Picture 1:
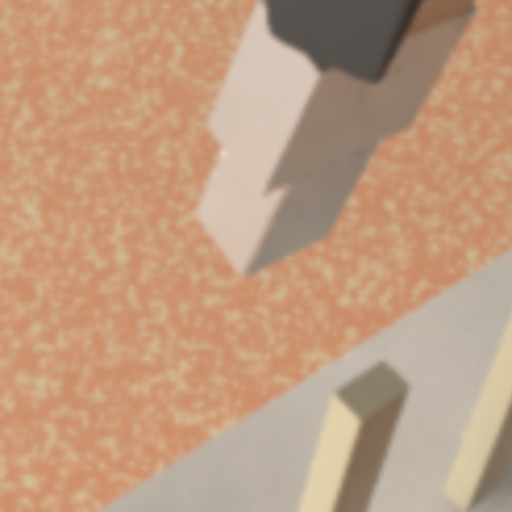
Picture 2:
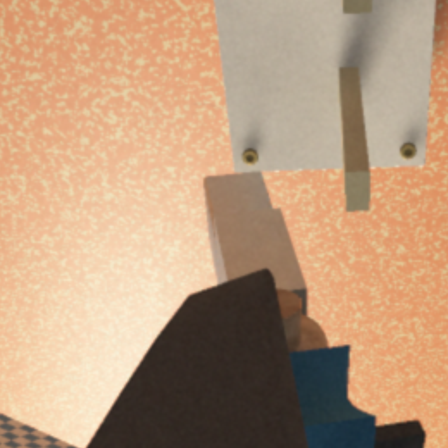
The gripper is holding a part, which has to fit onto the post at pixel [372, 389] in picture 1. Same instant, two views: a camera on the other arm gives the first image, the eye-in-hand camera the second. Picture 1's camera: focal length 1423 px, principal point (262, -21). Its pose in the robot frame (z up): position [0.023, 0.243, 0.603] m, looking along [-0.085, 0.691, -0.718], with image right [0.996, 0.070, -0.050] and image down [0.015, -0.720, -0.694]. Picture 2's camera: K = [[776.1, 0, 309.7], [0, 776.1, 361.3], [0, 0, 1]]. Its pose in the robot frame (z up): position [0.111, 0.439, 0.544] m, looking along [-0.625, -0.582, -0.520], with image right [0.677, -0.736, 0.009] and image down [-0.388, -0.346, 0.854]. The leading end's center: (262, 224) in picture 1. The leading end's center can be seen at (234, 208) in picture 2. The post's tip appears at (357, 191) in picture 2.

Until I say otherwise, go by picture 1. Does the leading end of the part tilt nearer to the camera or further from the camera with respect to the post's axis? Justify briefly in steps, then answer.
If it were straight, the part would be seen about 46° from end-on
It's seen about 38° from end-on
Its back end leans 46 - 38 = 8° nearer to the camera, so its leading end points further from the camera
Answer: Further
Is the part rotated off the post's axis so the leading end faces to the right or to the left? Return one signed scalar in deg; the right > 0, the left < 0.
-9
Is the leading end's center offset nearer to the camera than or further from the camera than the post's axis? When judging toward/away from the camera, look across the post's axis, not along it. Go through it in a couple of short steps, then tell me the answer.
Picture 1: leading end at (262, 224), post at (372, 389)
Picture 2: leading end at (234, 208), post at (357, 191)
Let g be the gap along the axis, d the offset away from picture 1's camera, and s the offset to the right in picture 1
s ≈ -21.4 mm
In picture 1 it looks 16.8 mm out along the axis: 0.65 g + 0.75 d + 0.06 s = 16.8
In picture 2 it looks 0.8 mm out along the axis: 0.5 g - 0.74 d - 0.45 s = 0.8
Solving: g = 7.9 mm, d = 17.3 mm
Answer: Further
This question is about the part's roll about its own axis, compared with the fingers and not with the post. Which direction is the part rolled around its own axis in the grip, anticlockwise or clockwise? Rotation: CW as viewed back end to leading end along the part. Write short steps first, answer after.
Across its leading end, its midline runs from (238, 191) to (287, 257)
Square in the fingers, that would run from (227, 199) to (298, 248)
So it's rolled about 22° clockwise
Answer: Clockwise
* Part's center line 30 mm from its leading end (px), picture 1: (324, 98)
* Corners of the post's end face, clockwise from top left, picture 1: (332, 392), (383, 359), (411, 386), (361, 421)
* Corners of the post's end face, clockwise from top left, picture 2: (344, 172), (370, 171), (369, 210), (345, 211)
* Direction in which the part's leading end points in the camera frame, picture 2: [-0.20, -0.67, 0.72]
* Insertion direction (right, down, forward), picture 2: [0.00, -0.68, 0.74]
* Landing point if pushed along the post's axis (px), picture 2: (237, 189)
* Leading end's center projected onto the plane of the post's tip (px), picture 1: (254, 261)
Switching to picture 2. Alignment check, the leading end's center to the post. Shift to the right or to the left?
Right
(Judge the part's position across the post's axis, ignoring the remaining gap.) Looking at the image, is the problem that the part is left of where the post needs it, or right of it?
It's left of it.
